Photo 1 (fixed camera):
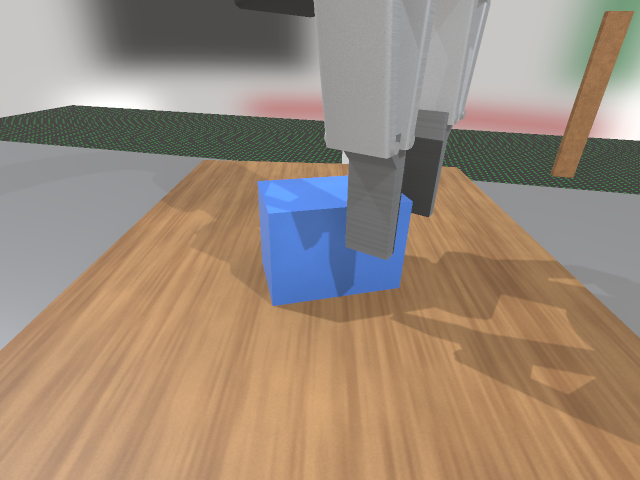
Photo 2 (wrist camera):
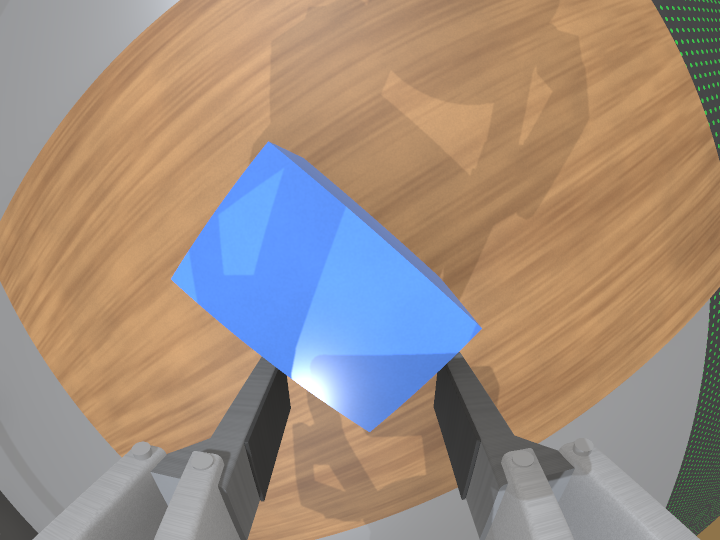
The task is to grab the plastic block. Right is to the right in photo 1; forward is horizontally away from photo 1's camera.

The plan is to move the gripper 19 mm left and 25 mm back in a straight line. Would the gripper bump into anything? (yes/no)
yes
